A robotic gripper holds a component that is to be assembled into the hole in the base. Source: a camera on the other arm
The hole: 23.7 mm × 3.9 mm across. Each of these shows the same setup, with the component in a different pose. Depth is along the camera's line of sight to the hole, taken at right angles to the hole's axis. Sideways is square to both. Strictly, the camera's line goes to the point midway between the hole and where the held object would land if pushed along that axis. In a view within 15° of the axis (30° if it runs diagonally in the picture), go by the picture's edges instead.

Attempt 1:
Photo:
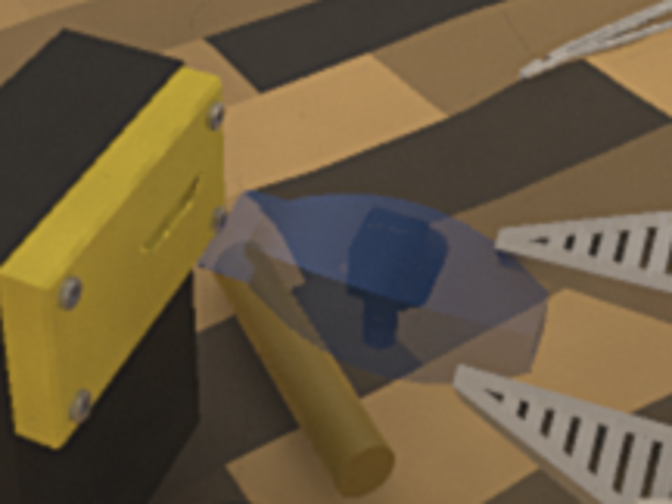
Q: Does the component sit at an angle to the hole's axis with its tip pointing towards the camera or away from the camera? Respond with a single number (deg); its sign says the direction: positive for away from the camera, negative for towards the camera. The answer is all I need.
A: -3
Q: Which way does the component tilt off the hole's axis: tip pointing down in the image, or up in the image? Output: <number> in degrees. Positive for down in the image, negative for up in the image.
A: 0
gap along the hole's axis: 7.8 mm

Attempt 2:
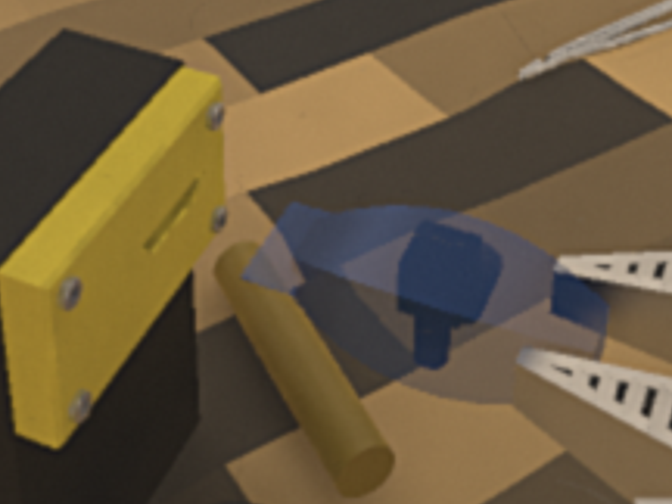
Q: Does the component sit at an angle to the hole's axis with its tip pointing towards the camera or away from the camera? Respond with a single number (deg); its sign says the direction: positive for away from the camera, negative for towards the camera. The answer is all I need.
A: 0
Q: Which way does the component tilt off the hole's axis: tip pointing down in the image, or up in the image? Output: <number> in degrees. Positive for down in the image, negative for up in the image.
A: 0
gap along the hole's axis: 19.7 mm

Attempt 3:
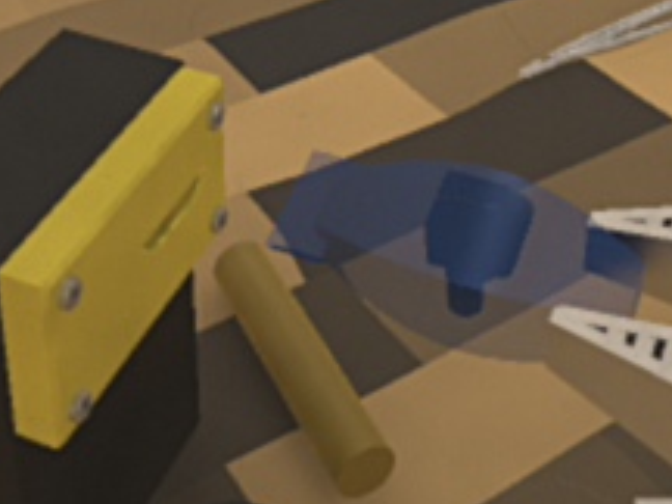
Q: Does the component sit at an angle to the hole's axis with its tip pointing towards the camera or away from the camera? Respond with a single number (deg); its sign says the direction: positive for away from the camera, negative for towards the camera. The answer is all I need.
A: 0
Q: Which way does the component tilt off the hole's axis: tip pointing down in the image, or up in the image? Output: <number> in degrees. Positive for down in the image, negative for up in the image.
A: 0
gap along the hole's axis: 24.7 mm

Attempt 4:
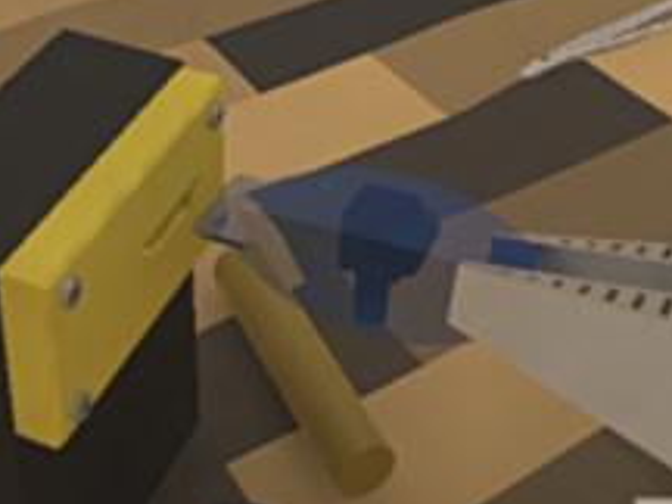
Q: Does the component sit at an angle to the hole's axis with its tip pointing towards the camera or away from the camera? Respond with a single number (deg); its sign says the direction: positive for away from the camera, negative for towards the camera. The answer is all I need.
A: -2
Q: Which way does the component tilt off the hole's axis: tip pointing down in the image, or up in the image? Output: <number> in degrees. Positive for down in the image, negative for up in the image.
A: 2
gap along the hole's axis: 5.4 mm

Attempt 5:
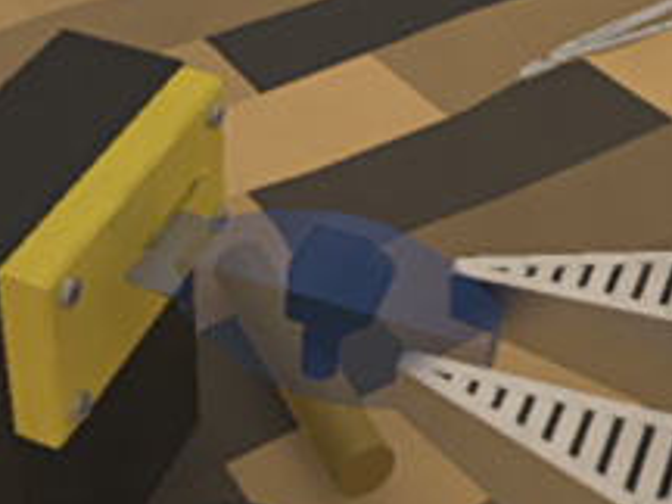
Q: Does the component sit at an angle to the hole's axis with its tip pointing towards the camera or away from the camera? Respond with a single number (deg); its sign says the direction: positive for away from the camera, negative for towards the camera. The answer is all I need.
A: -2
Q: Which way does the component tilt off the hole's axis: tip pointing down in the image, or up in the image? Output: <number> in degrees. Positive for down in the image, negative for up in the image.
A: 1
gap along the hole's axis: 4.1 mm

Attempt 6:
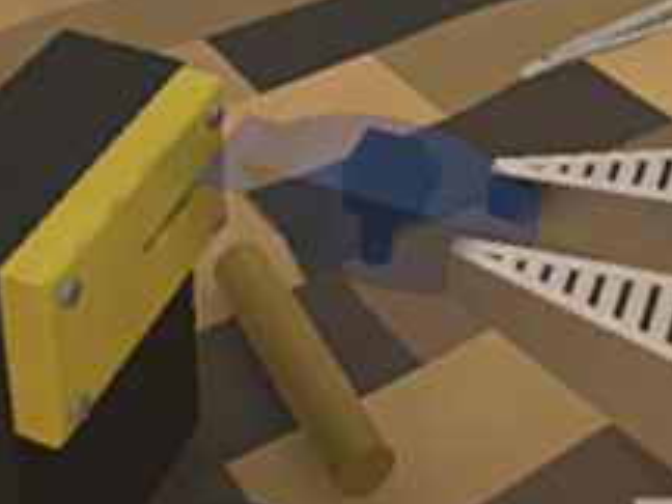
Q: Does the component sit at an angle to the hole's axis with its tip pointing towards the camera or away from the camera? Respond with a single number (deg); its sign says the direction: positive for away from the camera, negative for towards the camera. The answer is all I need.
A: 0
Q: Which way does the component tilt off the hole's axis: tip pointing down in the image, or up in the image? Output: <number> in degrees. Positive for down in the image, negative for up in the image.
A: 0
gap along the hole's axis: 2.7 mm

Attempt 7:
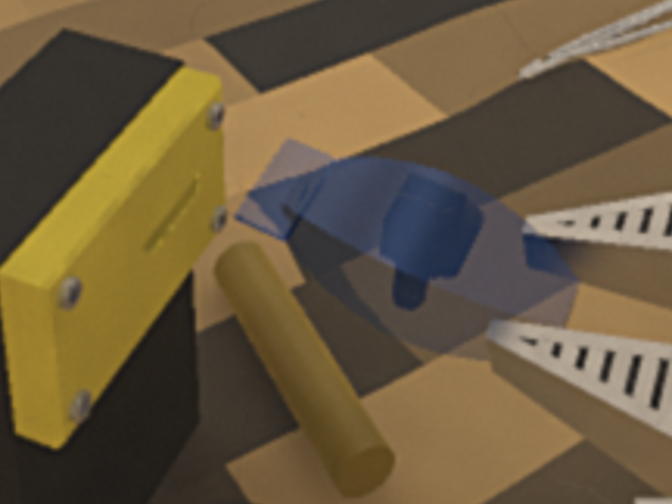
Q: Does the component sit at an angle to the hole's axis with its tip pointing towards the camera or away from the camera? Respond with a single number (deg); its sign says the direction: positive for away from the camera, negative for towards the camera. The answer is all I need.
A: -4
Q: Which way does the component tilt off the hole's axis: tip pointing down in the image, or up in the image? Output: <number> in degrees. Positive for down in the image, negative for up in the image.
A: -7
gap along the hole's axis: 12.2 mm

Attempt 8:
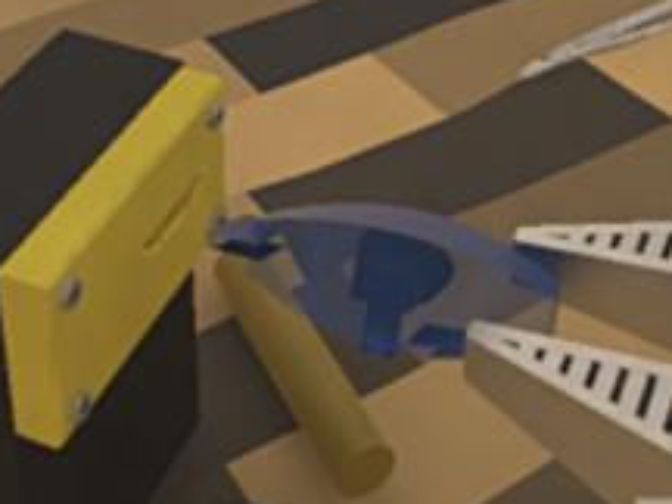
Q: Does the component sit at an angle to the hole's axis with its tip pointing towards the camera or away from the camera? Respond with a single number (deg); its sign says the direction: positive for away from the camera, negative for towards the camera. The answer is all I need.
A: -2
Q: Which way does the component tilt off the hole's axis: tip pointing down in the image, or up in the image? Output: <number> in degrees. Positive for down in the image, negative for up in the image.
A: 3
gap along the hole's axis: 10.6 mm
